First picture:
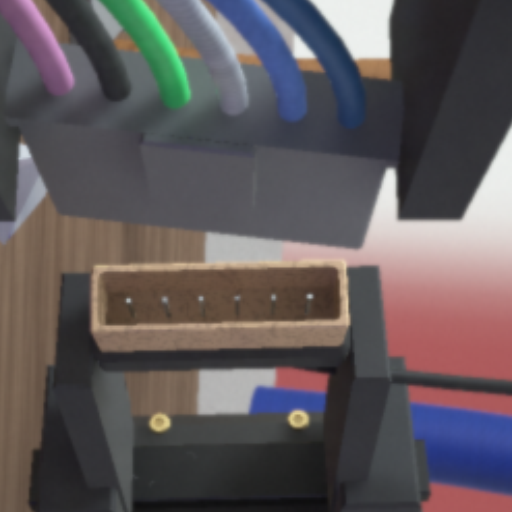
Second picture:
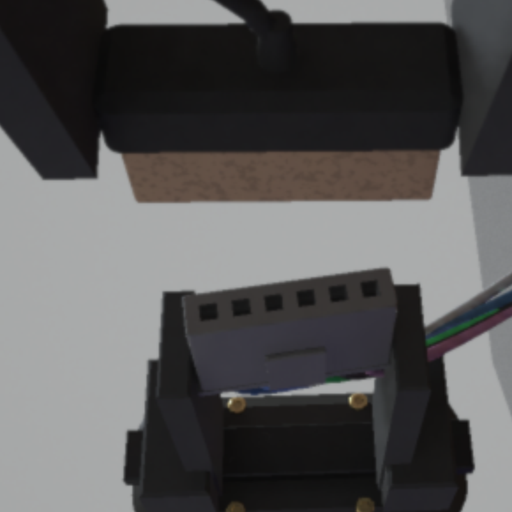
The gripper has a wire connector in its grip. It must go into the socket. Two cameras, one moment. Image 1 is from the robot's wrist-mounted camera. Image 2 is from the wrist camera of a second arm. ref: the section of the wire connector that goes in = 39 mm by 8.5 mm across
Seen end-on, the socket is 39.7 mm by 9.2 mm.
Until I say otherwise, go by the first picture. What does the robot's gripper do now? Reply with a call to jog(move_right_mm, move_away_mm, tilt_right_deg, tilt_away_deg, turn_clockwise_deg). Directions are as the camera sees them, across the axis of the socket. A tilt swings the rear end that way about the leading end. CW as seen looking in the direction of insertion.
jog(-0.3, 0.0, 0, 0, -8)
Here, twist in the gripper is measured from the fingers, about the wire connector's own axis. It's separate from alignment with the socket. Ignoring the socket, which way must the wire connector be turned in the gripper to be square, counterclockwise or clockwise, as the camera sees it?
It must be turned counterclockwise in the gripper.
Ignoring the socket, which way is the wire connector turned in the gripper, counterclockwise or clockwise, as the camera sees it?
It's turned clockwise in the gripper.
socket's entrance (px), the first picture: (218, 295)
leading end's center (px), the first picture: (212, 201)
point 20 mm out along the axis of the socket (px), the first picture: (215, 256)
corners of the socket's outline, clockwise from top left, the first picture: (97, 272), (338, 266), (341, 319), (97, 325)
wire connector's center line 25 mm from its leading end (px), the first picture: (205, 113)
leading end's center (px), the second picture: (290, 300)
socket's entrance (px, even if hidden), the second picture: (284, 169)
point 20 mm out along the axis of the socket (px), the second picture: (288, 240)
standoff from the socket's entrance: 41.5 mm
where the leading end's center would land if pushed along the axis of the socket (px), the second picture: (282, 169)
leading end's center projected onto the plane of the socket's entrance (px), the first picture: (220, 295)
